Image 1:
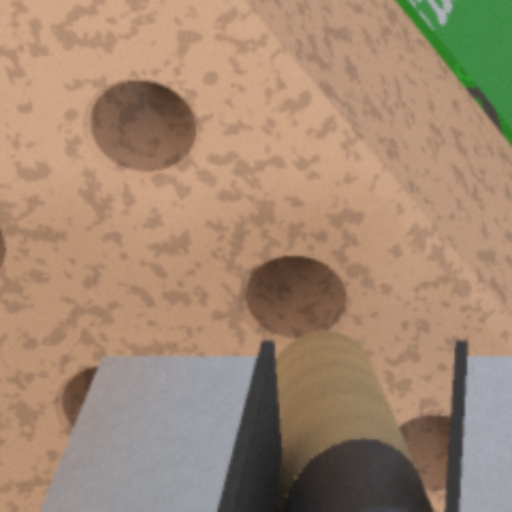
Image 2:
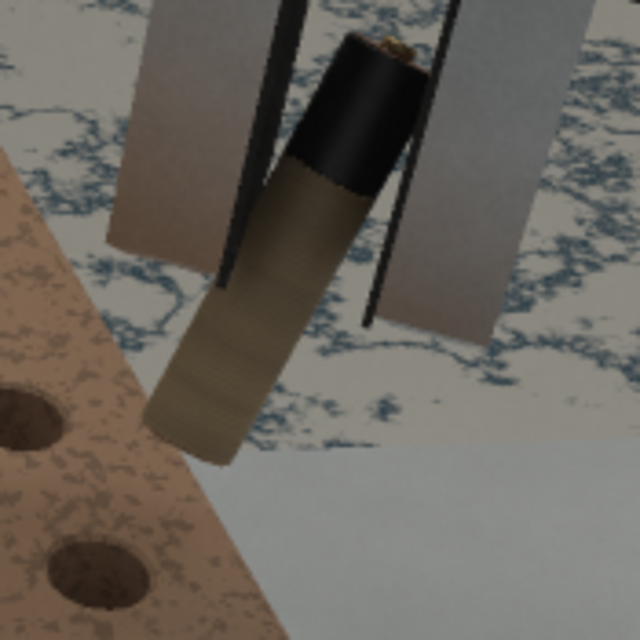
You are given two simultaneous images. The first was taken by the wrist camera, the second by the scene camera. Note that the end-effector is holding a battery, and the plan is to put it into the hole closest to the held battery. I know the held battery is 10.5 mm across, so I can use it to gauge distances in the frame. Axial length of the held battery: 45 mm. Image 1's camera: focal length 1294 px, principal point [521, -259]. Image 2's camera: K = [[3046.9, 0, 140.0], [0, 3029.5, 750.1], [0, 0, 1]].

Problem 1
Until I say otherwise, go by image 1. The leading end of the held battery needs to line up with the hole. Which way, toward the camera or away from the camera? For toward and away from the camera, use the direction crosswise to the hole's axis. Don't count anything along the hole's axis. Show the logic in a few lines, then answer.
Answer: Image 1: leading end at [320, 388], hole at [295, 301]
Image 2: leading end at [184, 443], hole at [99, 570]
Let g be the gap along the axis, d the offset away from image 1's camera, and s the offset to the right in image 1
s ≈ 4.3 mm
In image 1 it looks 7.0 mm out along the axis: 0.67 g + 0.74 d - 0.02 s = 7.0
In image 2 it looks 14.6 mm out along the axis: 0.76 g - 0.62 d - 0.2 s = 14.6
Solving: g = 16.2 mm, d = -5.1 mm
Final answer: Away

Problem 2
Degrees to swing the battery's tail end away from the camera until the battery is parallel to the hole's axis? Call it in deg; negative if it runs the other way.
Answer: +30

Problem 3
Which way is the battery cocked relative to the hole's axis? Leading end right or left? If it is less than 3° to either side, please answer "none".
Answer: Left

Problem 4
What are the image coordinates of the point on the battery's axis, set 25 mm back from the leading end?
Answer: [346, 486]

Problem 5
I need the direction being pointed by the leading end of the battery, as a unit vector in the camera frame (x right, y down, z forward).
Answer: [-0.23, 0.18, 0.96]

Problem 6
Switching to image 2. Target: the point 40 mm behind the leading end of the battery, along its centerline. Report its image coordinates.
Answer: [375, 90]

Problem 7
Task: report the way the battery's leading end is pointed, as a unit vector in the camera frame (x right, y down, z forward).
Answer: [-0.47, 0.84, 0.27]

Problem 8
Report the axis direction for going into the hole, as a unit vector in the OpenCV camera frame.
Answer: [-0.17, 0.71, 0.69]

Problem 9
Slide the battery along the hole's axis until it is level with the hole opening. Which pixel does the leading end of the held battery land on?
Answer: [156, 561]

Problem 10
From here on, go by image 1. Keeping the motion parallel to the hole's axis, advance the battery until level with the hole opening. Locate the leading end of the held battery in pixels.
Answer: [342, 270]

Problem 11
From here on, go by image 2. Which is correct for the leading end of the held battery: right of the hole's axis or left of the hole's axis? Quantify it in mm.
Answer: Right, 5.6 mm
